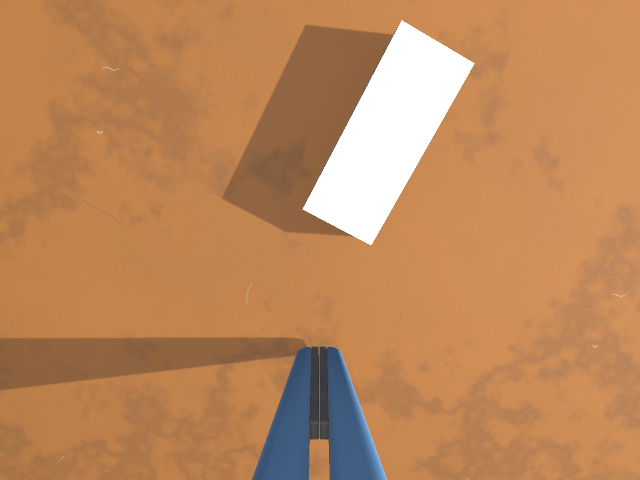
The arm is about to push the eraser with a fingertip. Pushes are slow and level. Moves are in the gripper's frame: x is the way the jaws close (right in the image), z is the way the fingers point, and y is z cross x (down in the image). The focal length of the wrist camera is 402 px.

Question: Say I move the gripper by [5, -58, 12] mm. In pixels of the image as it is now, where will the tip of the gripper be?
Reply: [338, 154]

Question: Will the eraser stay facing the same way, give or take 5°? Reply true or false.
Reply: false
